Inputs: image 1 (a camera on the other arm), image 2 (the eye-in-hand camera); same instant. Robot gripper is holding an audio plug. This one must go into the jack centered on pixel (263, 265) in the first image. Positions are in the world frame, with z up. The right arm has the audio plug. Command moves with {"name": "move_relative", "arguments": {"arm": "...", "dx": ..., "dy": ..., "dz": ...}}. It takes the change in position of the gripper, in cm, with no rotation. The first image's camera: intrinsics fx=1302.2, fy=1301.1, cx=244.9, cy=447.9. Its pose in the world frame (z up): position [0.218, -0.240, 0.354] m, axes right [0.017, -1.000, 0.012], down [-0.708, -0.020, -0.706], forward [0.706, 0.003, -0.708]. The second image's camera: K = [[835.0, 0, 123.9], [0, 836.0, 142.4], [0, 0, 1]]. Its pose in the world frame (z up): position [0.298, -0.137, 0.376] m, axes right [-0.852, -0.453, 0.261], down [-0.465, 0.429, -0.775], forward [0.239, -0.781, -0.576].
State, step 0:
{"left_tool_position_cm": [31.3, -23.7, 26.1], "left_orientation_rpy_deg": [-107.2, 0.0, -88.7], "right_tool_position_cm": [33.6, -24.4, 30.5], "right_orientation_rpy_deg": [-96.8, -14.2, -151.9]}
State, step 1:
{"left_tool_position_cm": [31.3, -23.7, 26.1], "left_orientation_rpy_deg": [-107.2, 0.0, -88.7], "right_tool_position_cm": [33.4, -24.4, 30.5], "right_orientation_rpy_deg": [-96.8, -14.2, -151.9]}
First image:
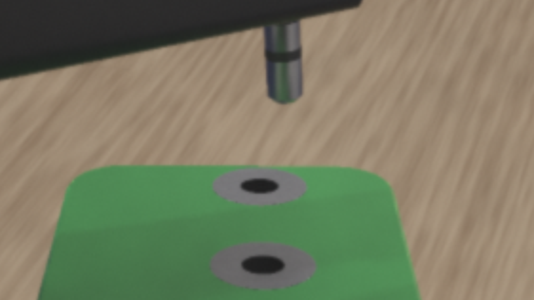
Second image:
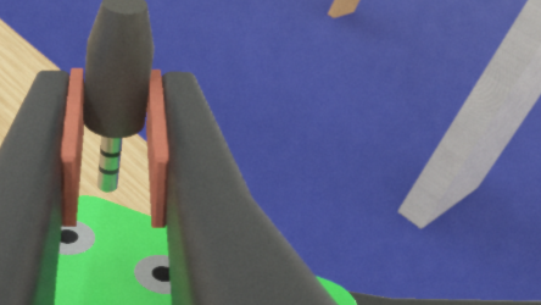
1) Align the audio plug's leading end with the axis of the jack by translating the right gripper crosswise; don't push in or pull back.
{"name": "move_relative", "arguments": {"arm": "right", "dx": -1.3, "dy": 0.2, "dz": 0.2}}
